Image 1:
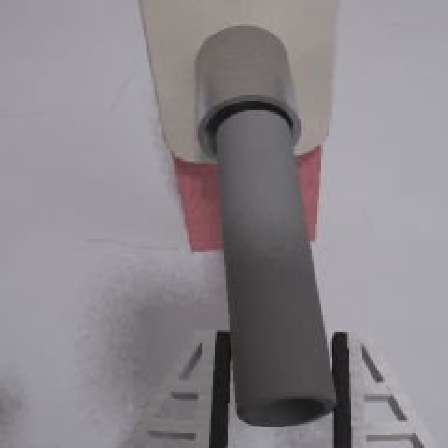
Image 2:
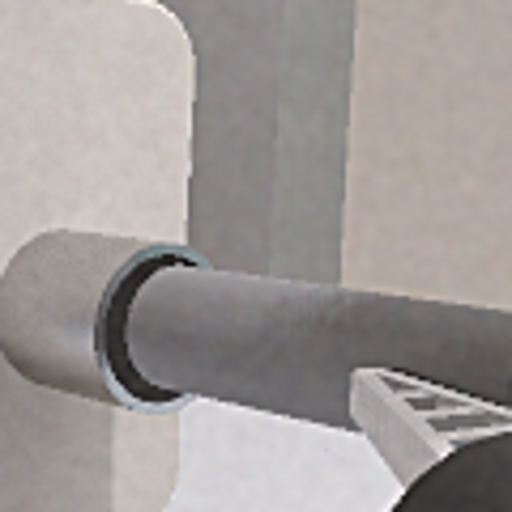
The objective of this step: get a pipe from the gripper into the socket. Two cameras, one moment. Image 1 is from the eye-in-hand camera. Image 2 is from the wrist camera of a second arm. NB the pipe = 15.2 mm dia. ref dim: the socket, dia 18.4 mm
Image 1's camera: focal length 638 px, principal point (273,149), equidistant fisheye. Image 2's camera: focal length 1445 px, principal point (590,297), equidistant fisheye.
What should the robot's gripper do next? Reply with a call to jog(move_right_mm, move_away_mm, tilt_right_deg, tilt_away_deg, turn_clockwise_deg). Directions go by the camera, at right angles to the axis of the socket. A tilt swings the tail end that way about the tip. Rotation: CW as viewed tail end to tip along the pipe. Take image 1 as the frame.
jog(-0.7, 0.4, 0, 0, 0)

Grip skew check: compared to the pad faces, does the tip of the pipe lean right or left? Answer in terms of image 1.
Left

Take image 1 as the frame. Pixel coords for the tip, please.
(253,136)

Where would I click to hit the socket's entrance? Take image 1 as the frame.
(249,133)

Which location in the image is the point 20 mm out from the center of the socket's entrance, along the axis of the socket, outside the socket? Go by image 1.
(258,211)

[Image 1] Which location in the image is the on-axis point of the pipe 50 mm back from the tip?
(281,368)

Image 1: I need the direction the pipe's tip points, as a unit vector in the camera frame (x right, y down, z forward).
[-0.11, -0.73, 0.68]

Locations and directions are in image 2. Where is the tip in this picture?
(175,327)

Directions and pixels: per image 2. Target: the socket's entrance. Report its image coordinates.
(164,329)

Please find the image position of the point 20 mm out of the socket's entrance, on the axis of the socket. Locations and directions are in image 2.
(274,351)

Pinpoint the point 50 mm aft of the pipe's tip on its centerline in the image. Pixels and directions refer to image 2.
(497,386)

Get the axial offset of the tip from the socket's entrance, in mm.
1.4 mm

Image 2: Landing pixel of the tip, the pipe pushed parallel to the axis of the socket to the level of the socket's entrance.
(168,325)

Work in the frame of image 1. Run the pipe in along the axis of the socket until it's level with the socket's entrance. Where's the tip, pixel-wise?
(252,132)
